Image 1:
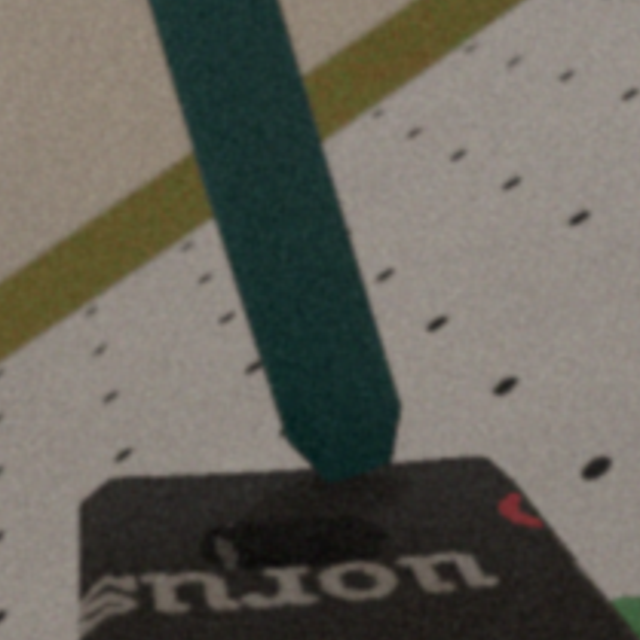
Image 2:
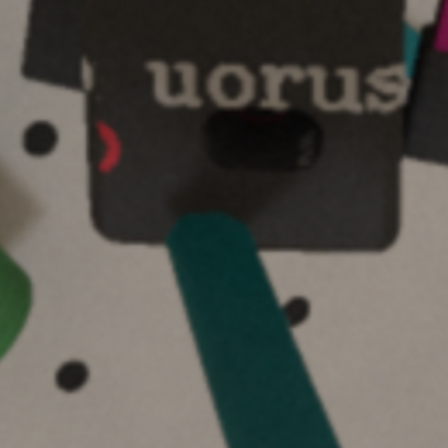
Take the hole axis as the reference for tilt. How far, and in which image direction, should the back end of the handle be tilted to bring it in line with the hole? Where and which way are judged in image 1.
17° to the right

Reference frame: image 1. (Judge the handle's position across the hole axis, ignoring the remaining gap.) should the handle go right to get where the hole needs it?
no

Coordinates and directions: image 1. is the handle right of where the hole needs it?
yes

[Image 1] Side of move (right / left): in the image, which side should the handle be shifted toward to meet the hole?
Left

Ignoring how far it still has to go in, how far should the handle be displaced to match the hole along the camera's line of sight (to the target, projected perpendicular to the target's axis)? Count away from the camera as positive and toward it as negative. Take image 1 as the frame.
-11 mm

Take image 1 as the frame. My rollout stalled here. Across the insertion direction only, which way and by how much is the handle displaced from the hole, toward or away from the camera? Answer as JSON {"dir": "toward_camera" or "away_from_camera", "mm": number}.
{"dir": "away_from_camera", "mm": 11}

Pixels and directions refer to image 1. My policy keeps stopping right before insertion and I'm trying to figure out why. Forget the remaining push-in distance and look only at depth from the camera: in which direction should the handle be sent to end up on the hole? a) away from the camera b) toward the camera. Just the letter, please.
b
